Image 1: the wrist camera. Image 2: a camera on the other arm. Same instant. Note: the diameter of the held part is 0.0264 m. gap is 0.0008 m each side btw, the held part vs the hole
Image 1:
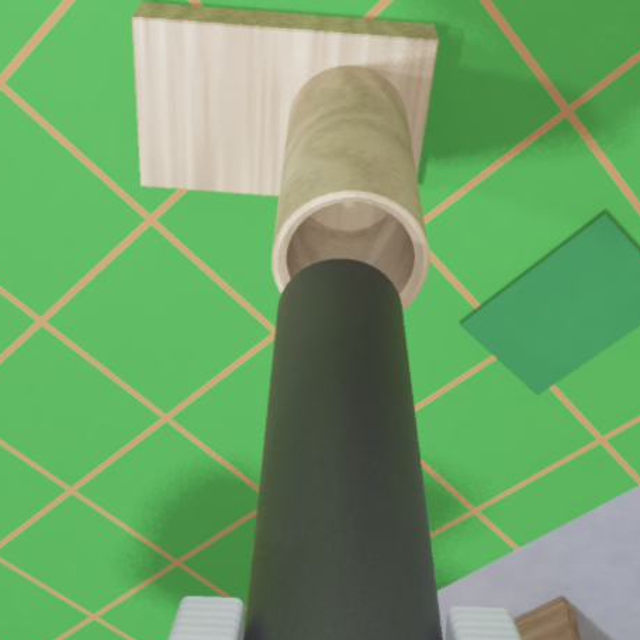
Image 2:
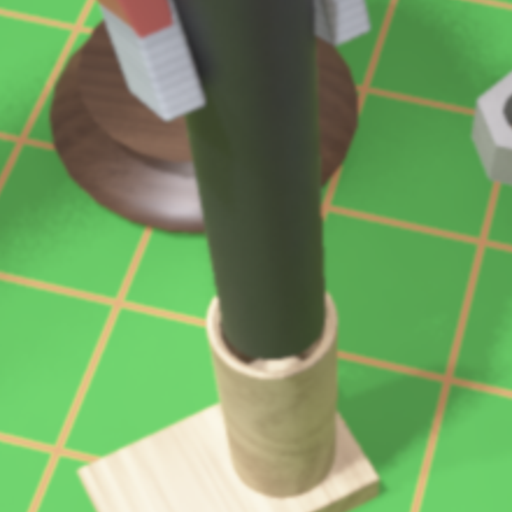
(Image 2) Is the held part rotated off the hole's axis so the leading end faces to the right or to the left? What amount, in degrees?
Right, 1 degree
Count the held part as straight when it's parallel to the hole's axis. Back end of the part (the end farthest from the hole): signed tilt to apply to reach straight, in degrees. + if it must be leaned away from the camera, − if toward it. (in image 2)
-2°
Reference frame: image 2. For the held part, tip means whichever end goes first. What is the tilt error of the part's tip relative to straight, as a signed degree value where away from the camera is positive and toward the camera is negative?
-2°
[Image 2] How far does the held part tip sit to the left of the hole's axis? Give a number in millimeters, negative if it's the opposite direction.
-1
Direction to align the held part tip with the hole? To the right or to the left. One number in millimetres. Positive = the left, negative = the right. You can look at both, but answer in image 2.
+1
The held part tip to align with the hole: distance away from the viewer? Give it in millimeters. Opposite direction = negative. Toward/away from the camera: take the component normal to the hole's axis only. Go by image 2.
+6
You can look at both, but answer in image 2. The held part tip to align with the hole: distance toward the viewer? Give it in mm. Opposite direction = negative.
-6
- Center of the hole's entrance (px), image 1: (350, 264)
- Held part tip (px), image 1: (339, 314)
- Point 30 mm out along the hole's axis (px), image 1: (352, 345)
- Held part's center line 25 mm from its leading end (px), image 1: (340, 384)
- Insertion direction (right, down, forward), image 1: [0.03, -0.63, 0.78]
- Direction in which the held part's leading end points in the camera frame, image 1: [0.03, -0.60, 0.80]
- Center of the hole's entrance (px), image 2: (272, 320)
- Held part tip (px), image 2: (274, 316)
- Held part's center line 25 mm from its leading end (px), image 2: (267, 255)
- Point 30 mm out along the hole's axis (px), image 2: (266, 254)
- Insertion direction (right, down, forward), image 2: [-0.03, 0.45, 0.89]
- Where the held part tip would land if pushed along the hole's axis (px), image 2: (275, 339)
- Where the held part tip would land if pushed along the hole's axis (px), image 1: (339, 286)
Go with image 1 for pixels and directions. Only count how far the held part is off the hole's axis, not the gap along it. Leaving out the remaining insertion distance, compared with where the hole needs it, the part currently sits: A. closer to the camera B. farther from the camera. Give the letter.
B
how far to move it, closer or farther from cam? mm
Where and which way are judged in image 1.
closer, 5 mm
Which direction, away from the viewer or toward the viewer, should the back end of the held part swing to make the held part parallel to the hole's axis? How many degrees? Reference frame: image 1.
Away, 2 degrees
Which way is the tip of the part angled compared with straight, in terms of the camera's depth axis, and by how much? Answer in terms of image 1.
Away from the camera, 2°
